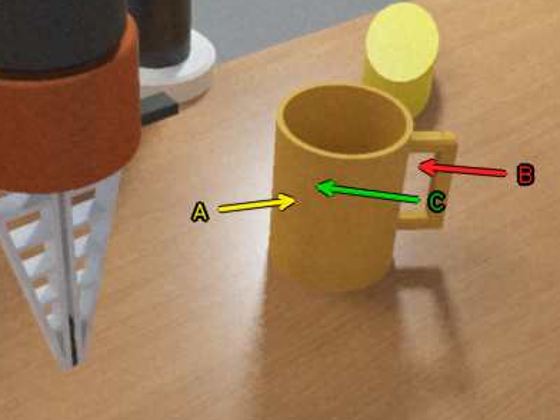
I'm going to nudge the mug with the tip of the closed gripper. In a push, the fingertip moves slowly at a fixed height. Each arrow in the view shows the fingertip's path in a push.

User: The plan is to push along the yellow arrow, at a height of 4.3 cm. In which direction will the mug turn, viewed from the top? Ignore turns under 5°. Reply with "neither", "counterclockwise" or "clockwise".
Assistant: neither

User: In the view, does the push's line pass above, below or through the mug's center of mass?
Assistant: Through it

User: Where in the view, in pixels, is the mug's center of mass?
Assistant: [346, 195]

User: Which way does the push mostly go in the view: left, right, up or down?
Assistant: right
